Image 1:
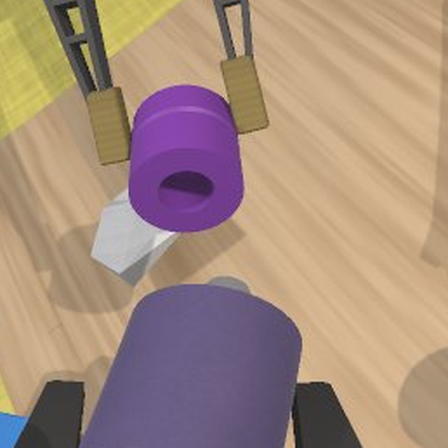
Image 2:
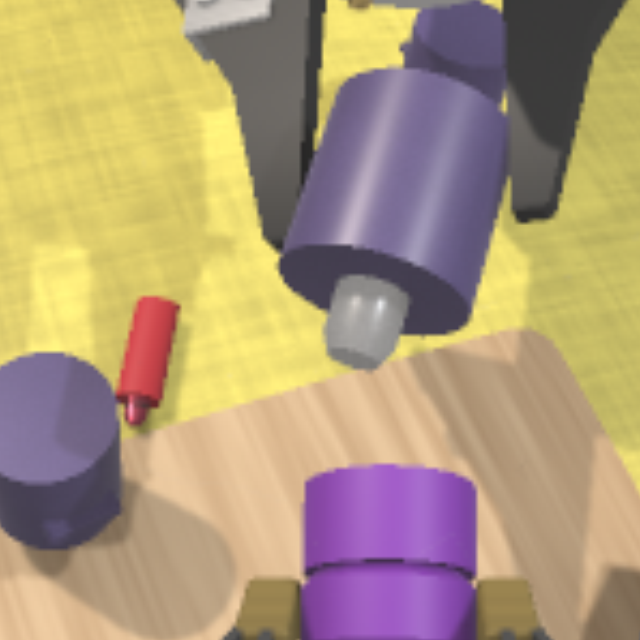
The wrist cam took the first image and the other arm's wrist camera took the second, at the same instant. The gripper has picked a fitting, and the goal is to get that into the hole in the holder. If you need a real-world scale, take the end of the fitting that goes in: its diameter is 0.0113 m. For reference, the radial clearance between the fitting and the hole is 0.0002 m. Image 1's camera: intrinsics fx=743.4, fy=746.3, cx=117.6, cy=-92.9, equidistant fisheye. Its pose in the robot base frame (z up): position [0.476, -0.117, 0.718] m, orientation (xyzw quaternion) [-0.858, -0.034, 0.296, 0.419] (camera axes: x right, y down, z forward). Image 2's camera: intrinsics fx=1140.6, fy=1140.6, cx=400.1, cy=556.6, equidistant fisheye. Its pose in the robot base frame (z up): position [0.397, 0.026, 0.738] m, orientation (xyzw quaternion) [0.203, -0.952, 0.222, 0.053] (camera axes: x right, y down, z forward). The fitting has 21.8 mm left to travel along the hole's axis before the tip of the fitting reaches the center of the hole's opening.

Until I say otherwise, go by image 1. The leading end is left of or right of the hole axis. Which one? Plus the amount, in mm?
7.2 mm right

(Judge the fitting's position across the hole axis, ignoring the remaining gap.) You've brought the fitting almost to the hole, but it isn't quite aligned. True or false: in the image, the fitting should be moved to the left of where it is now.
True

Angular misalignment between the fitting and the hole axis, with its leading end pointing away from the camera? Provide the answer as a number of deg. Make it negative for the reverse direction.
-2

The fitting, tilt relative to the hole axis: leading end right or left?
right

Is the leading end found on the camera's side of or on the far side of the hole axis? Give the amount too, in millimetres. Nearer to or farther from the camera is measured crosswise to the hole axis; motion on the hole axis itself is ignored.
6.0 mm to the far side

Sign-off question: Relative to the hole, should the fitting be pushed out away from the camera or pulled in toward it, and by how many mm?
In toward the camera, 6.0 mm

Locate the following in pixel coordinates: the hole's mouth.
(186, 192)

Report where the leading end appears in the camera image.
(228, 289)

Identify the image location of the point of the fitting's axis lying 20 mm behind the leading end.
(204, 377)

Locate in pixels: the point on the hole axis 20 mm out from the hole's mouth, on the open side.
(187, 264)

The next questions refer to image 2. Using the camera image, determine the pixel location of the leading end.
(353, 359)

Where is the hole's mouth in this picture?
(390, 488)

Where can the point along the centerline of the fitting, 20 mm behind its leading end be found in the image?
(388, 243)

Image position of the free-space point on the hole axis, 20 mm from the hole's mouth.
(392, 353)

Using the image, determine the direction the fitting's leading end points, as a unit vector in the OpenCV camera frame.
[-0.26, 0.95, -0.17]

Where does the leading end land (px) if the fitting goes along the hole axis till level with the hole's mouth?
(350, 501)

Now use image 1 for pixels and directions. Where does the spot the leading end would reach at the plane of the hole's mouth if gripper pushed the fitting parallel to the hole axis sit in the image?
(222, 211)
